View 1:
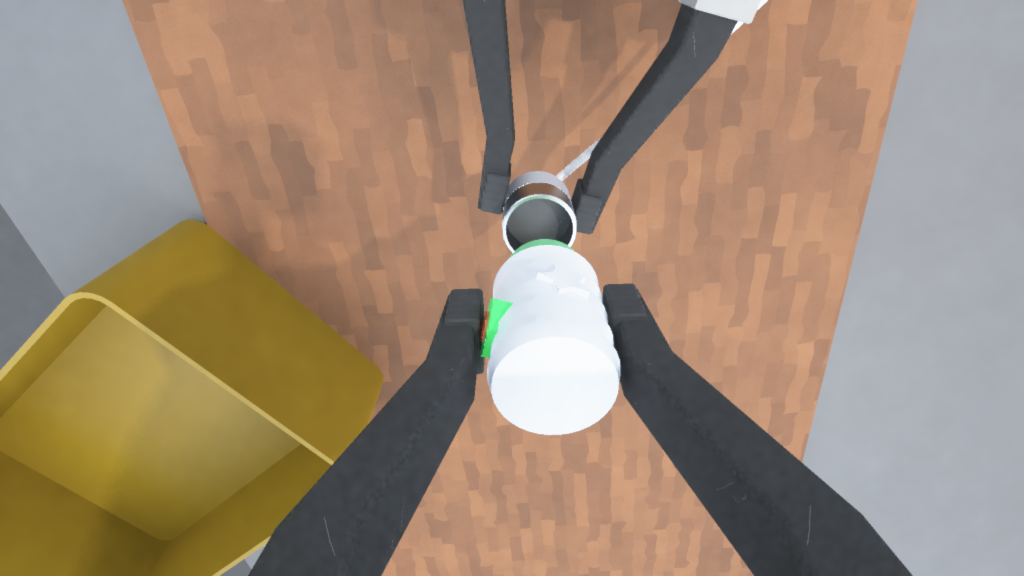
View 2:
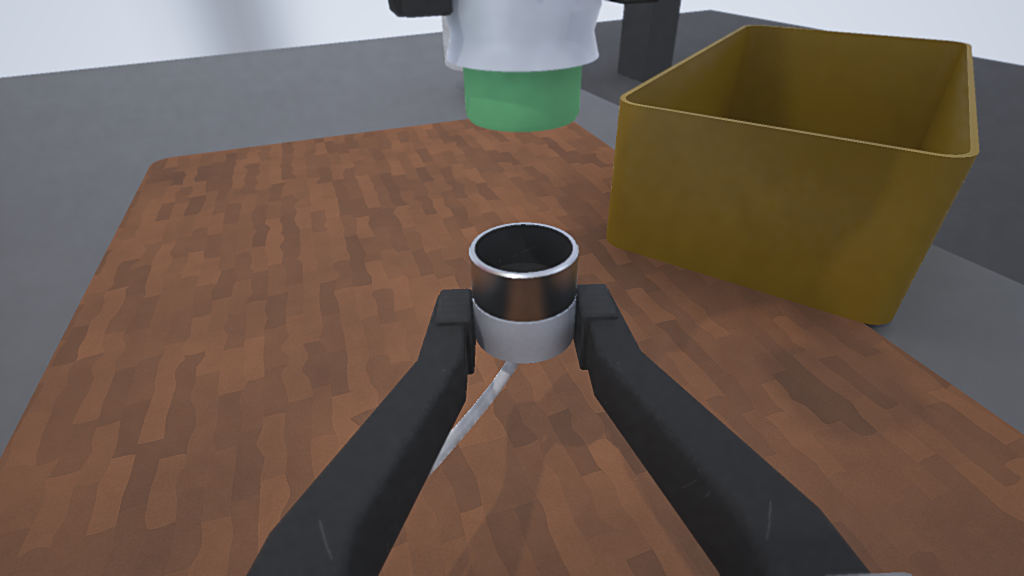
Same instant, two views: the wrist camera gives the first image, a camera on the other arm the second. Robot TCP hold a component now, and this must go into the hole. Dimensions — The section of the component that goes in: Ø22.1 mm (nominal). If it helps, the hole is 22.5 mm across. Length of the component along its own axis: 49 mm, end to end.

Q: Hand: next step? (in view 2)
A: It's lined up and straight, so push it straight in.
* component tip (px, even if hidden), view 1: (543, 272)
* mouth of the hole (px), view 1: (539, 230)
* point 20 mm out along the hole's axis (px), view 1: (542, 257)
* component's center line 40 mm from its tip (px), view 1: (552, 361)
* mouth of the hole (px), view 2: (523, 246)
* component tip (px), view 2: (522, 115)
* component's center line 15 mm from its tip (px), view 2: (522, 31)
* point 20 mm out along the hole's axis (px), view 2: (522, 162)
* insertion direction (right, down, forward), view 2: [0.02, 0.83, 0.56]
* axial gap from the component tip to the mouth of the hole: 29.5 mm
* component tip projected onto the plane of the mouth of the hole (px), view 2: (523, 246)
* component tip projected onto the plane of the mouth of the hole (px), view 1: (539, 230)
